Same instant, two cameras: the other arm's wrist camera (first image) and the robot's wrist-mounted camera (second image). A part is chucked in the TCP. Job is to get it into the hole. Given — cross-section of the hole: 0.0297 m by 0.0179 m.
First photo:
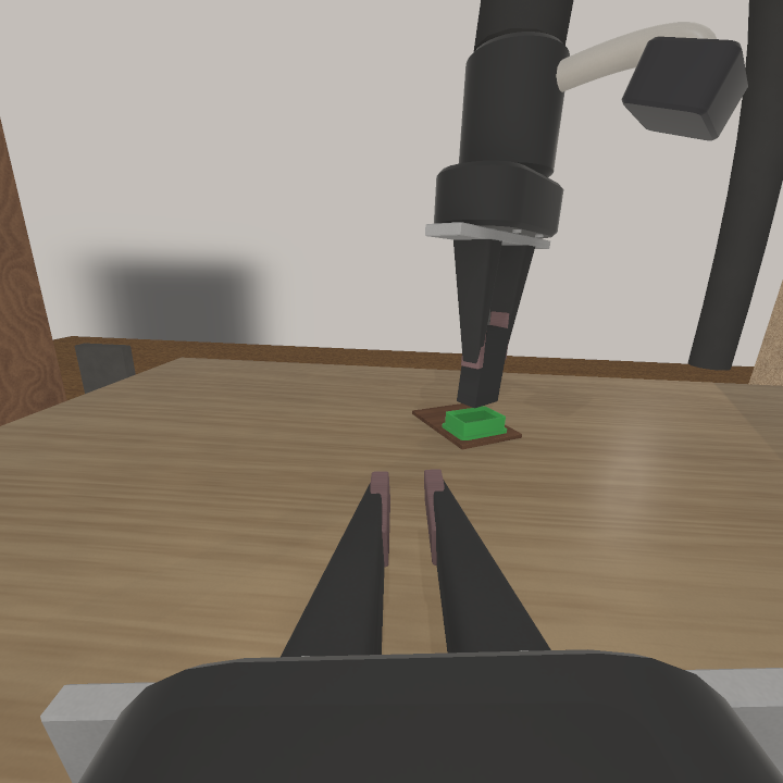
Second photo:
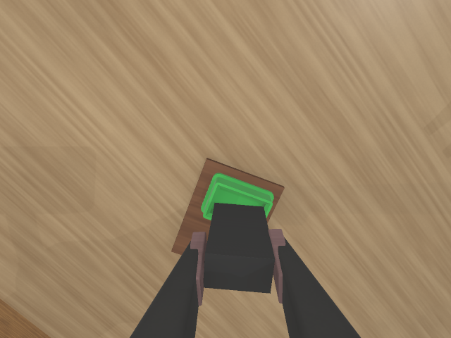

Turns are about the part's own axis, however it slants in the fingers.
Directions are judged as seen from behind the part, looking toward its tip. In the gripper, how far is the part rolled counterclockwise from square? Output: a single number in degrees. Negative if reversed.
-7
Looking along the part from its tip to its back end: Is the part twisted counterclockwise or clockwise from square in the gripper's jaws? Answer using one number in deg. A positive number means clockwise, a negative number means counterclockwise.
-7
